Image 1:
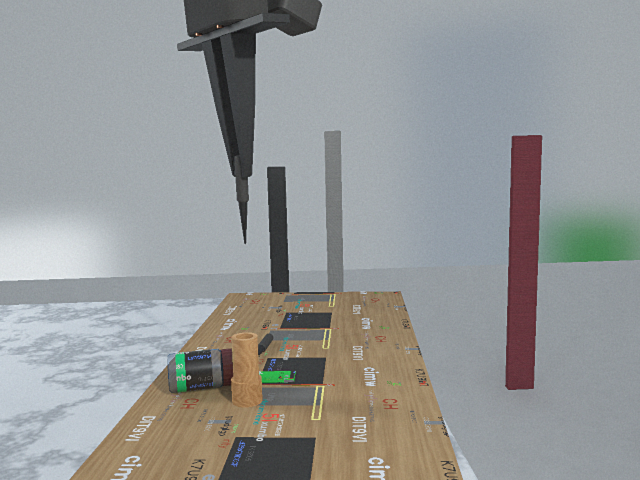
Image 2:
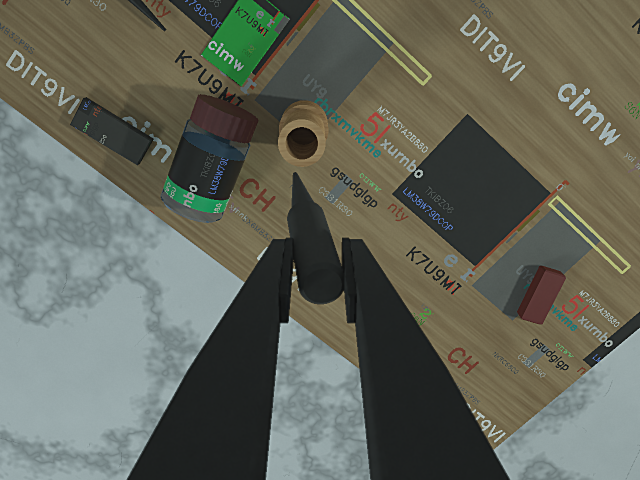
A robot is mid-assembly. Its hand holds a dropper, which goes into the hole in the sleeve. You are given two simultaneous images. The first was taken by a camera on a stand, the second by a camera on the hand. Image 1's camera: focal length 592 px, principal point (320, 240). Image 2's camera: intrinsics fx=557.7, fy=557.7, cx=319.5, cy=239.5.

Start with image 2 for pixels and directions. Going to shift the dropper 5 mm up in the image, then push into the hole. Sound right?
Not yet. That move goes the wrong way. Tilt the dropper's back end 6.4° left and 4.4° up in the image, pivoting on its tip. Move the dropper 5 mm down in the image. Then guide it straight in.
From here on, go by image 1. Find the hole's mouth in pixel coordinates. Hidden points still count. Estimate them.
(244, 336)
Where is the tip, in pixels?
(245, 243)
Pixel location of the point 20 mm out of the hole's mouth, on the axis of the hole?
(243, 313)
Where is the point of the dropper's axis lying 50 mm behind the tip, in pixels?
(242, 184)
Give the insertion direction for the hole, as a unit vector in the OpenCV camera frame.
[0.02, 0.99, 0.15]
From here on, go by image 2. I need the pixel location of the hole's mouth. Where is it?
(301, 143)
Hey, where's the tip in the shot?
(295, 174)
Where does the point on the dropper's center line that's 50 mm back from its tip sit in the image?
(311, 239)
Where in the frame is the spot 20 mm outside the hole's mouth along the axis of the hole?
(300, 152)
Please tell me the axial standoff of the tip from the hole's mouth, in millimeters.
78 mm
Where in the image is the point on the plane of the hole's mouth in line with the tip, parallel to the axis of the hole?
(301, 133)
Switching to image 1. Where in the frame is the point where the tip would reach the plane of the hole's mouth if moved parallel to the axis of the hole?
(249, 335)
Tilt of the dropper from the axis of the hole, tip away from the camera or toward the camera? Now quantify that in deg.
away, 7.8°
